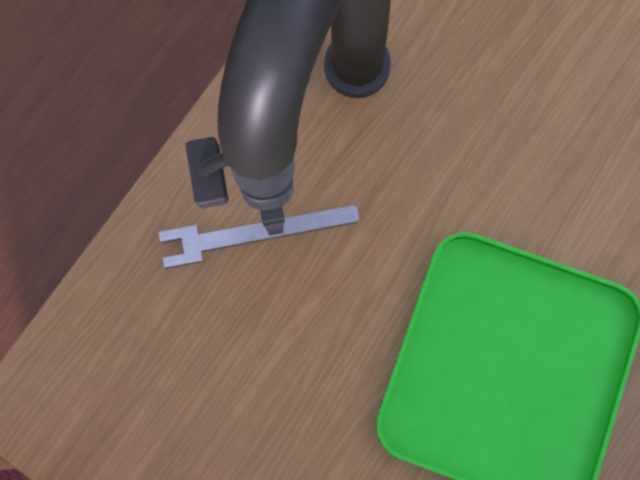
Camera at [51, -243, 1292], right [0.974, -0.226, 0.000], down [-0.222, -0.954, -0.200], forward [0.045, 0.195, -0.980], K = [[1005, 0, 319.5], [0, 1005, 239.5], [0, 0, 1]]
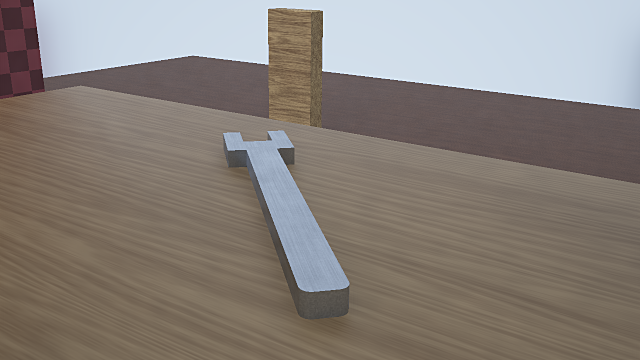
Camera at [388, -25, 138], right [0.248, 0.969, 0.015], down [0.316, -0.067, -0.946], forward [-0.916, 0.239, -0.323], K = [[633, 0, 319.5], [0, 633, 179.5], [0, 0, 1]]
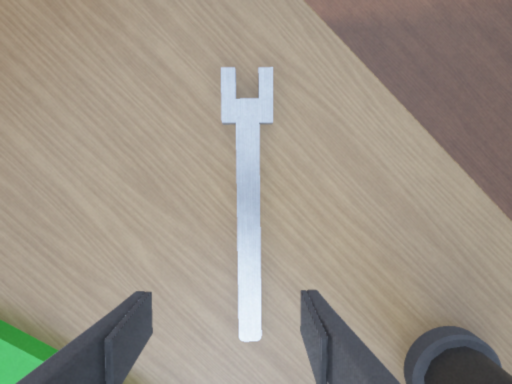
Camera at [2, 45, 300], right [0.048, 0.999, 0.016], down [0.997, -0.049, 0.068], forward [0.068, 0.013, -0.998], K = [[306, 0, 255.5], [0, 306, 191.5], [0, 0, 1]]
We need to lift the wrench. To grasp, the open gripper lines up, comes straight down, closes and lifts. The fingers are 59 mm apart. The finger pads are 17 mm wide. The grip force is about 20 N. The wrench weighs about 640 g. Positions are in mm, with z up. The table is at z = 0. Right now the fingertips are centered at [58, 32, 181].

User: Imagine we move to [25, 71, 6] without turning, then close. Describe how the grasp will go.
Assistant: A finger hits the wrench on the way in.

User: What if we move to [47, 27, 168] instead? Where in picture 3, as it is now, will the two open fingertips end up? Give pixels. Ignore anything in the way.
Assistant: [148, 275] and [282, 274]

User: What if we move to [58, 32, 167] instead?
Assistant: [162, 297] and [295, 296]

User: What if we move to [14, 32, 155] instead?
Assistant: [163, 196] and [287, 195]

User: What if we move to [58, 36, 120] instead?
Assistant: [191, 265] and [289, 264]

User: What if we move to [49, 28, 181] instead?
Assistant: [139, 290] and [287, 288]

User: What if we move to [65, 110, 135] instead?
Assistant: [320, 278] and [425, 277]

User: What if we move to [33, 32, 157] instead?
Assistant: [165, 238] and [290, 237]
